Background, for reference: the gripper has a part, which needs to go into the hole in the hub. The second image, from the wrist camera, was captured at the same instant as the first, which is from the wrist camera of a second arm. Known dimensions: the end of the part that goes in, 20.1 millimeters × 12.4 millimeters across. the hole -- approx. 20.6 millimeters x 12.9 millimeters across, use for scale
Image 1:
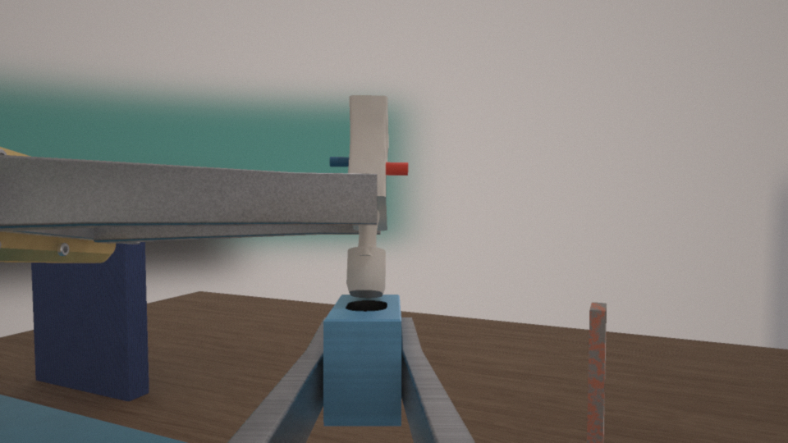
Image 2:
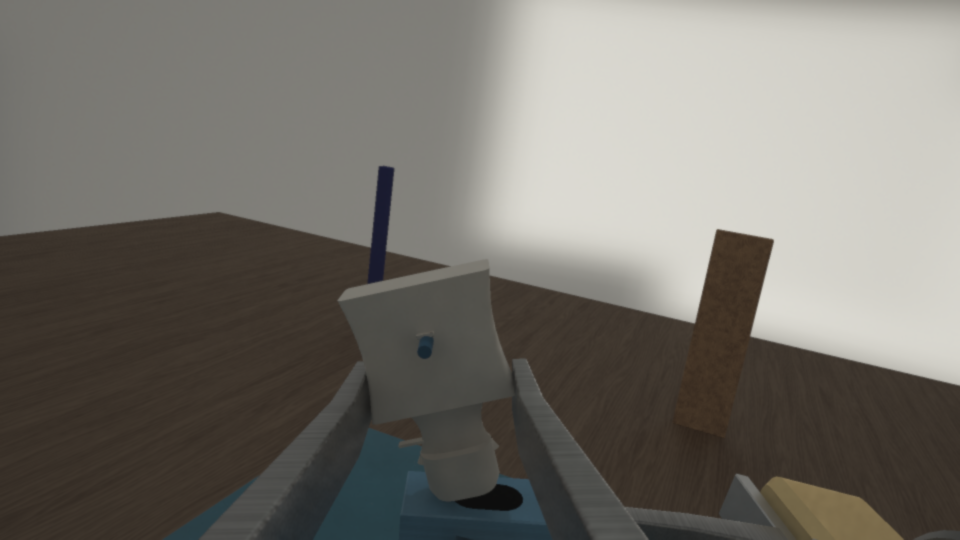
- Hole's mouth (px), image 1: (366, 305)
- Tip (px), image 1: (366, 294)
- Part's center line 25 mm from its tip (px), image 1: (368, 221)
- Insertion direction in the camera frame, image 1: [0.00, 1.00, 0.01]
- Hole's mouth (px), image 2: (487, 496)
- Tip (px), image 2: (466, 487)
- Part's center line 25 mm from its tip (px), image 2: (446, 407)
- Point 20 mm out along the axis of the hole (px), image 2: (493, 432)
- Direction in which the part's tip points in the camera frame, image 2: [0.21, 0.95, 0.23]
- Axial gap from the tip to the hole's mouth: 2.7 mm
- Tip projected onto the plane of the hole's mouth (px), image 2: (465, 495)
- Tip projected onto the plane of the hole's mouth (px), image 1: (366, 302)
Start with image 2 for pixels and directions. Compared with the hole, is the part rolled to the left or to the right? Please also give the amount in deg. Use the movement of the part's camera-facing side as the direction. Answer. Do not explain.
0°
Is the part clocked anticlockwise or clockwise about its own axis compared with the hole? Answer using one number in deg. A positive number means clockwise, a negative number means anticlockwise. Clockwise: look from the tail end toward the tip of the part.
0
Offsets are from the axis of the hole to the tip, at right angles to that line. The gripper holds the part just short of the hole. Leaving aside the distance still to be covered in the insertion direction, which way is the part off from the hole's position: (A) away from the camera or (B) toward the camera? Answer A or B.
B
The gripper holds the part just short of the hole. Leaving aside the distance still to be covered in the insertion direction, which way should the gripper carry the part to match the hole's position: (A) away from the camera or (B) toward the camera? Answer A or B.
A
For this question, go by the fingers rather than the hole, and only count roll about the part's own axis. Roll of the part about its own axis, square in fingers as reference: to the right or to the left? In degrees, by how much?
0°
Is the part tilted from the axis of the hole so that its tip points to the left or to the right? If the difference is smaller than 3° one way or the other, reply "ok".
Right
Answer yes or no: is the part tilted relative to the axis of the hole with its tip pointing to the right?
Yes
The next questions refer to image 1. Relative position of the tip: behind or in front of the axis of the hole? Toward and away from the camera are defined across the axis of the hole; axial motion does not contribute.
Behind
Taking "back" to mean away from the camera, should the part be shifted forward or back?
forward
